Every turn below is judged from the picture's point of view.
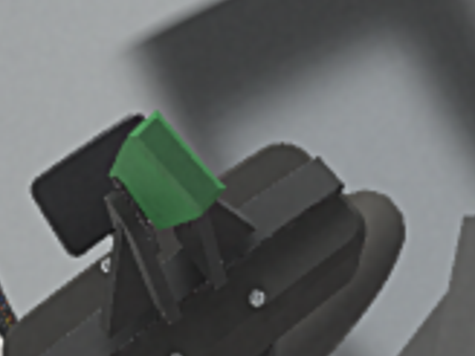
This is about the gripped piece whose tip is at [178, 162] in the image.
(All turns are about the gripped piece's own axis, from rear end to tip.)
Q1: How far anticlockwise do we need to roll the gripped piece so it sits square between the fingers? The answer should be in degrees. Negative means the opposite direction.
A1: -12
